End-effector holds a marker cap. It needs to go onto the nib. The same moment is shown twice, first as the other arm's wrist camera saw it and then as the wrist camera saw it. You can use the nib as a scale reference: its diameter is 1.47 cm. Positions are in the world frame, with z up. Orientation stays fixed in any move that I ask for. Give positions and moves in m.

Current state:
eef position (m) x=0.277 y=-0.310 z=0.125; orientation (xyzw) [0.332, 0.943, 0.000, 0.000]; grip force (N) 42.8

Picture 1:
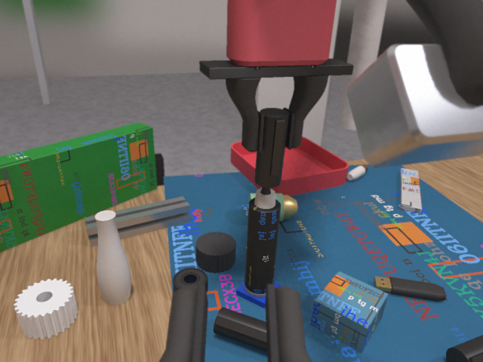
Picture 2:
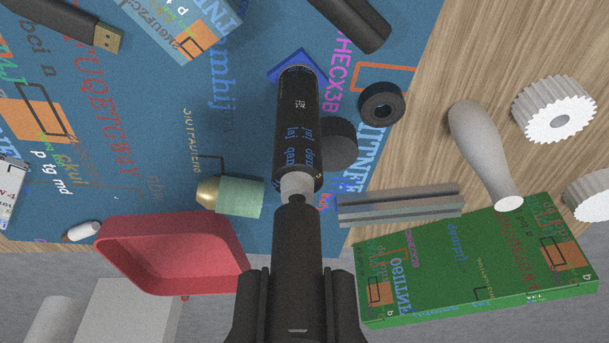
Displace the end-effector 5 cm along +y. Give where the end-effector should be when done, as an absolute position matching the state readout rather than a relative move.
x=0.277 y=-0.260 z=0.125
